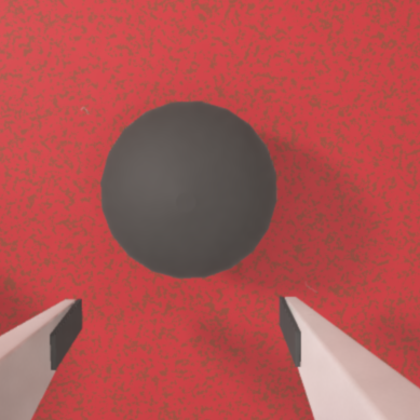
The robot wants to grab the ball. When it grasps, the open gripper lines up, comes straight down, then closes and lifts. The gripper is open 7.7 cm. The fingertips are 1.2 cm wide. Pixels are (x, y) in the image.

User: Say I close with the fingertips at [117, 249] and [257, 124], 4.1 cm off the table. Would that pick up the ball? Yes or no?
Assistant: Yes
